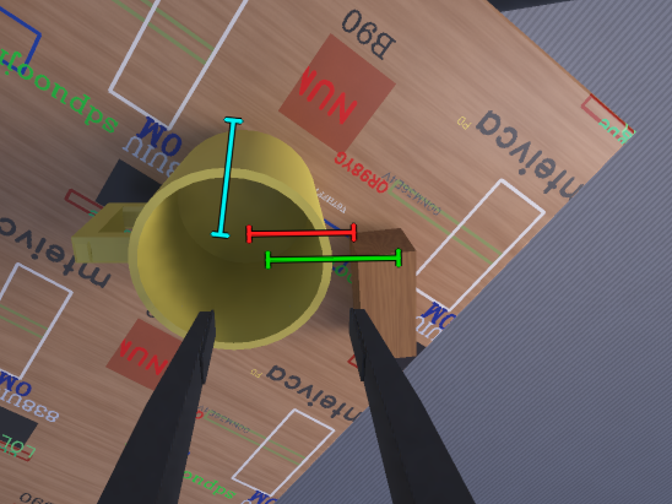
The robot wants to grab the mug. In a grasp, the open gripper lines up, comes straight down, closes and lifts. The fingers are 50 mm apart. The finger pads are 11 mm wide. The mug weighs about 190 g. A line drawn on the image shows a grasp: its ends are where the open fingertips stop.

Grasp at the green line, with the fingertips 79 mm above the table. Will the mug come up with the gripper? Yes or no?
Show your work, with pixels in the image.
Open fingertips: (267, 259) and (398, 257)
Way in: clear.
Between the pads: nothing. They close 3 mm short of it.
Answer: No
